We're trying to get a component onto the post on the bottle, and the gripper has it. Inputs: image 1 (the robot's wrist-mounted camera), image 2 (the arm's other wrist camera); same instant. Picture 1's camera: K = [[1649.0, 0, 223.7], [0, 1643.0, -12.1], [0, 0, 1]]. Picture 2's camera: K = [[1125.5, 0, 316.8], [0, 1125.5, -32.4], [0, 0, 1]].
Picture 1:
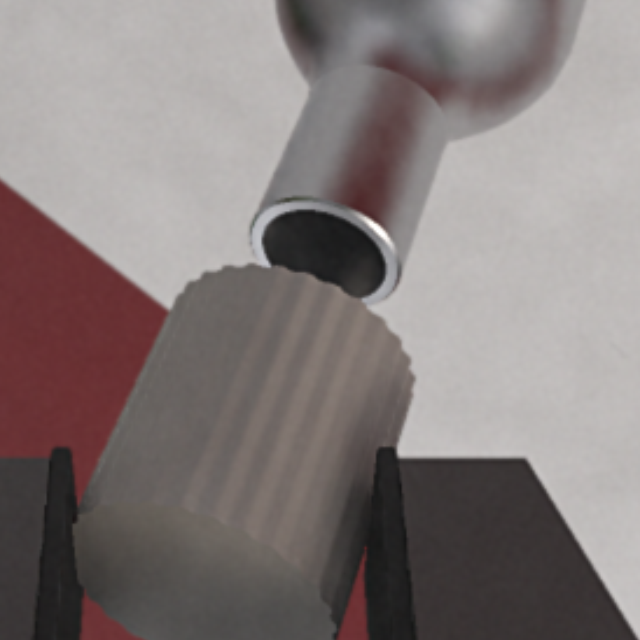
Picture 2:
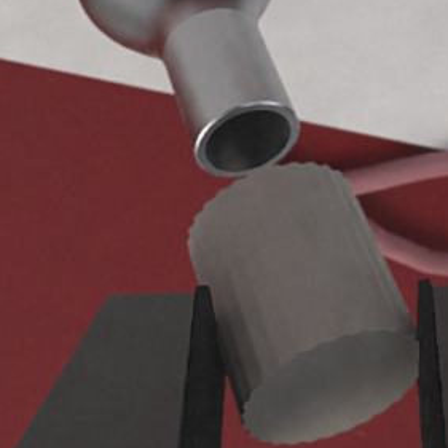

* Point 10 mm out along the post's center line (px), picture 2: (278, 219)
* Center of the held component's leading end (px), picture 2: (272, 221)
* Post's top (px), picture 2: (248, 141)
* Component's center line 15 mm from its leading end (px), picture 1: (214, 549)
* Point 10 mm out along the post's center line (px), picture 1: (279, 367)
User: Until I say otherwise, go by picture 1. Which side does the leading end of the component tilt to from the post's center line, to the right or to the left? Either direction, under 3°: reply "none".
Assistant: none
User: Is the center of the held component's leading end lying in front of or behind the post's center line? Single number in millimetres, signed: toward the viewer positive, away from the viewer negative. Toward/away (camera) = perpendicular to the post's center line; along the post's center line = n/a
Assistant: 1.0
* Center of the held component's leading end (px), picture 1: (290, 353)
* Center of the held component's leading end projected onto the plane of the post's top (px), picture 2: (244, 148)
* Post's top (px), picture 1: (323, 256)
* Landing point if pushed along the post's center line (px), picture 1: (331, 249)
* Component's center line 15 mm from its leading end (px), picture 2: (324, 358)
